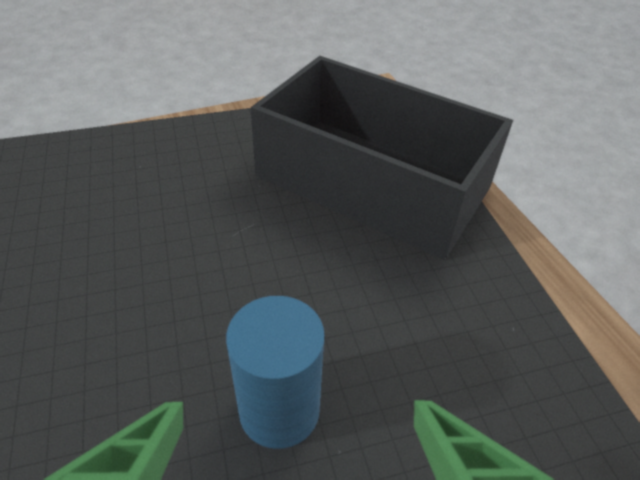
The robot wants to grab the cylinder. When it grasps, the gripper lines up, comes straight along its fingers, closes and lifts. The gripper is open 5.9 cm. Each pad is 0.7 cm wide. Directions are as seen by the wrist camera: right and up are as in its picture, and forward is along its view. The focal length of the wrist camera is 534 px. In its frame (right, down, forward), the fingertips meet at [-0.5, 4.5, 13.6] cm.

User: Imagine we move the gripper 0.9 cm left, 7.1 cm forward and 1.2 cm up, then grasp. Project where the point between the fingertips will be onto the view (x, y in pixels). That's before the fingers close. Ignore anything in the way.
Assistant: [284, 324]

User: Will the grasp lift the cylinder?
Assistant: Yes.

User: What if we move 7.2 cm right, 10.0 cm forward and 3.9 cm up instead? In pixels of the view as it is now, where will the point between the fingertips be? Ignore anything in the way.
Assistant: [471, 253]

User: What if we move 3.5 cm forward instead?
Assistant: [303, 378]

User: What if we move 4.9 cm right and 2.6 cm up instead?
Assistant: [490, 310]
